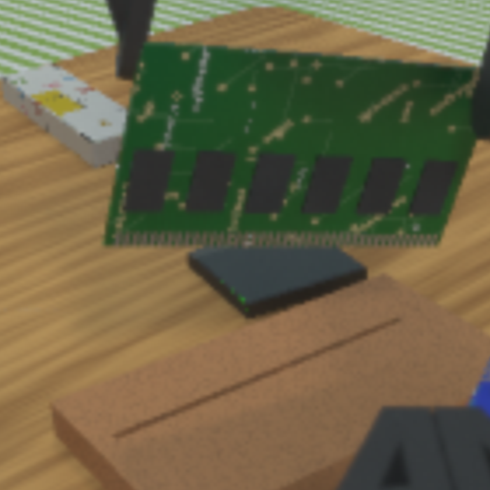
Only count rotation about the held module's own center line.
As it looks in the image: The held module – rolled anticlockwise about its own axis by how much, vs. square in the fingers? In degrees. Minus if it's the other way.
14
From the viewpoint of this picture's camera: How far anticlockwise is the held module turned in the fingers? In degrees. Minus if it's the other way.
14
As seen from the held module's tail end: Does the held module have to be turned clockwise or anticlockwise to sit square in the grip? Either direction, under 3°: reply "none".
Clockwise
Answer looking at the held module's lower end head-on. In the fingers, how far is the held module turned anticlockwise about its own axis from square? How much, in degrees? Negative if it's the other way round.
-14
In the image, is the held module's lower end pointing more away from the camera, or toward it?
Away
